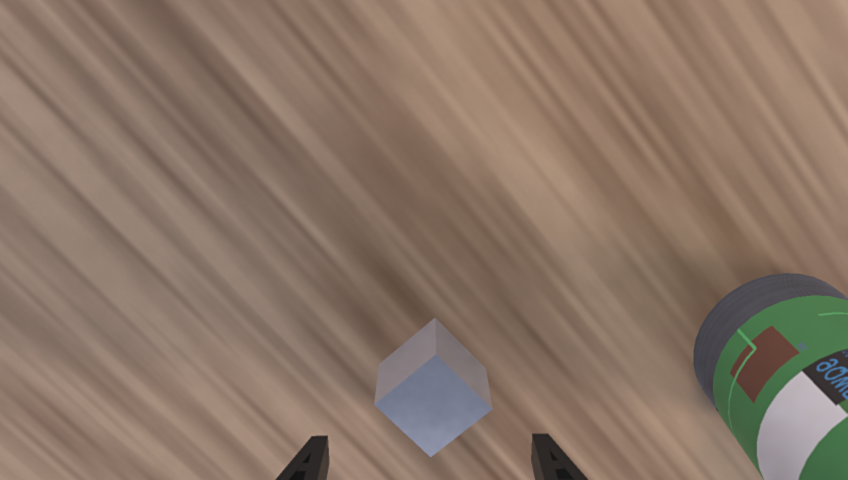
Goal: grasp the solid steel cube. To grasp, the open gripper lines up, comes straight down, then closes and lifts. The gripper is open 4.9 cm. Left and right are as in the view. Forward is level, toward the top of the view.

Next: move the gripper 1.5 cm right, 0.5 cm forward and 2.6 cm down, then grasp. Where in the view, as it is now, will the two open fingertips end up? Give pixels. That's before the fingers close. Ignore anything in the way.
(395, 378) and (575, 377)

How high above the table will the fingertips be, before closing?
0.2 cm

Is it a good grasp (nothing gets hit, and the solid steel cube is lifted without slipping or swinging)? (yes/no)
no
